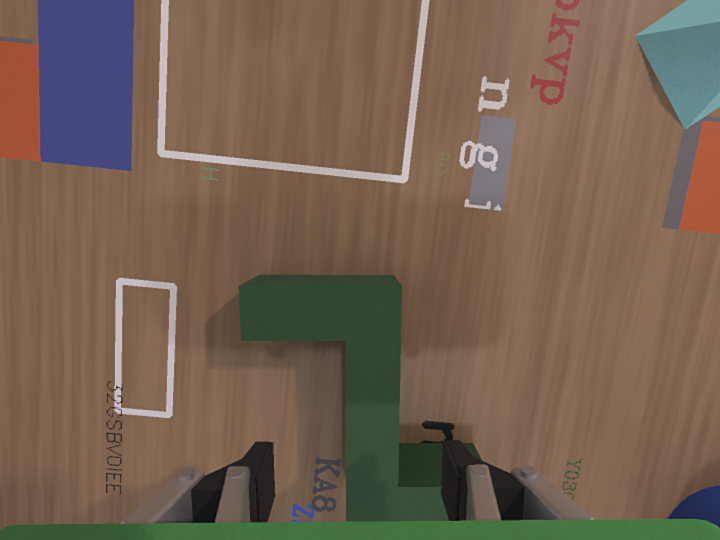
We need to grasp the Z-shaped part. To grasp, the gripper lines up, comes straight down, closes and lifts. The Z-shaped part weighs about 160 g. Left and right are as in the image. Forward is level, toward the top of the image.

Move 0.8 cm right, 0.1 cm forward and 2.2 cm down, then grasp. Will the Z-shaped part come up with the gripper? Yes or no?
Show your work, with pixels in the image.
Open fingertips: [304, 431] and [447, 430]
Their height above the table: 4.5 cm
Way in: clear.
Between the pads: nothing. They close 1.2 cm short of it.
Answer: No

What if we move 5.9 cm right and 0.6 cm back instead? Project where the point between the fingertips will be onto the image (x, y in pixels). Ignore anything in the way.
[518, 483]

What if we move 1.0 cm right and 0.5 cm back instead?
[385, 481]

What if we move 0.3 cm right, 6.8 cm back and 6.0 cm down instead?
[362, 505]
